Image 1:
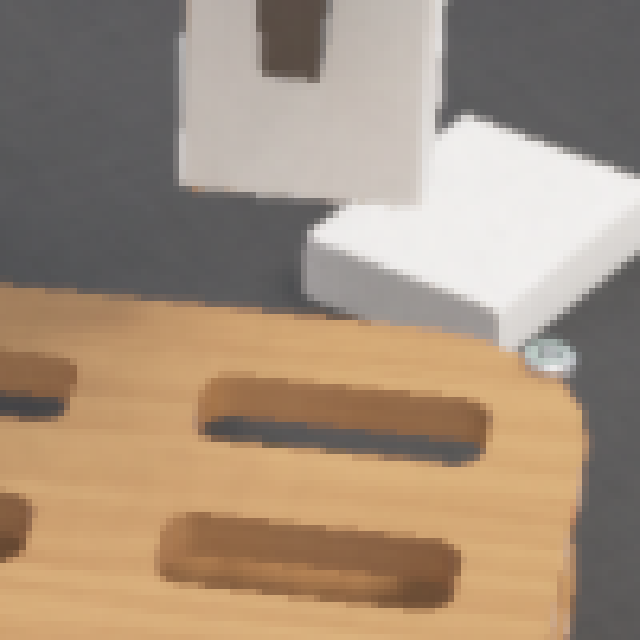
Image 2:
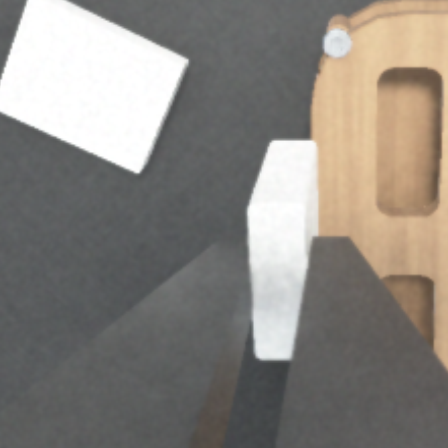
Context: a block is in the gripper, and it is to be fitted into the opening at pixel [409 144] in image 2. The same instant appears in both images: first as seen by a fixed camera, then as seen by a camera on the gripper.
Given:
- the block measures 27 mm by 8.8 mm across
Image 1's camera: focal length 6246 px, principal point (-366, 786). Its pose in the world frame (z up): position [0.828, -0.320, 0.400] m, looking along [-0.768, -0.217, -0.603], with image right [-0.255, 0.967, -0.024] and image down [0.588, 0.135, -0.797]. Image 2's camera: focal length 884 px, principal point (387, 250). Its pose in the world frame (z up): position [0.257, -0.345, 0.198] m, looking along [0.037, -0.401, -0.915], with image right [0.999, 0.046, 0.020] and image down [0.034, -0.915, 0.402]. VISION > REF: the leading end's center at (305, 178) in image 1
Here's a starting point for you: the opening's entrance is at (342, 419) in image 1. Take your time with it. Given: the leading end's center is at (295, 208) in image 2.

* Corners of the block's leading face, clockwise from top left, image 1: (189, 145), (433, 169), (423, 211), (177, 187)
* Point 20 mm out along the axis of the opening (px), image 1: (351, 262)
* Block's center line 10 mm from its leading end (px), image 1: (309, 99)
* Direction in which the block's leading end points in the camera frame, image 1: [0.02, 0.80, 0.60]
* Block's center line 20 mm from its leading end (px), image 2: (286, 250)
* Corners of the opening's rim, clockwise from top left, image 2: (376, 67), (444, 67), (439, 217), (375, 216)
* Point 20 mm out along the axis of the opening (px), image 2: (413, 176)
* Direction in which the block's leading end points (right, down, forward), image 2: [-0.02, -0.40, 0.92]
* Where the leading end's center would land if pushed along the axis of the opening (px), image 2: (300, 180)
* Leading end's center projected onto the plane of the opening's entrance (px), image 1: (299, 302)
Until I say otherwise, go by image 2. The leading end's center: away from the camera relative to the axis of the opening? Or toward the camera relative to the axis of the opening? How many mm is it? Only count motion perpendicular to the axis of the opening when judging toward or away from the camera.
Away, 9 mm
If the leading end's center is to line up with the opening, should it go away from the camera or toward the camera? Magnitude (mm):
Toward, 9 mm
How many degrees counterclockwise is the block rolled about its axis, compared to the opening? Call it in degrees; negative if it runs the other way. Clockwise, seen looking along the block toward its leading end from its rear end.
0
